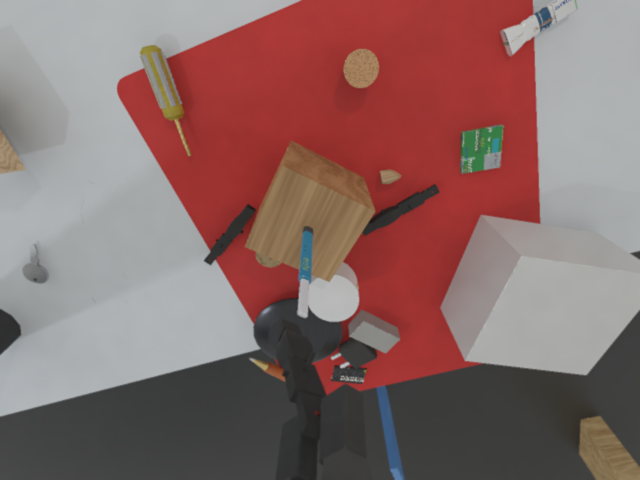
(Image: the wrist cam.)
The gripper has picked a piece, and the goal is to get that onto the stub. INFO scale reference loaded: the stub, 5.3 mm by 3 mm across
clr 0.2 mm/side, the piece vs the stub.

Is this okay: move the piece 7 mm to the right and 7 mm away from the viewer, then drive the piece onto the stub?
No. That move goes the wrong way. Swing the piece's rear end 9° to the left and 24° away from the viewer, pivoting on its leading end. Shift the piece 7 mm to the right and 7 mm toward the viewer. Then guide it straight on.

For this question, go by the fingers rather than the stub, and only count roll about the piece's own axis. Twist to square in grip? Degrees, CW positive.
+14°

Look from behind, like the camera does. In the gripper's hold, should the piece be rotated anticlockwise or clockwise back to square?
It should be rotated clockwise by 14 degrees.
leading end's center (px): [287, 328]
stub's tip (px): [302, 315]
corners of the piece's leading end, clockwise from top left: [281, 318], [298, 324], [292, 337], [275, 331]
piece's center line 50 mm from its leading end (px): [302, 377]
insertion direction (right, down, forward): [0.00, -0.49, 0.87]
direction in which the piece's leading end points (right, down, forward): [-0.20, -0.10, 0.97]
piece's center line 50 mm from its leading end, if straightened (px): [275, 423]
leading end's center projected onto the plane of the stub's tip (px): [287, 325]
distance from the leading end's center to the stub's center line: 10 mm
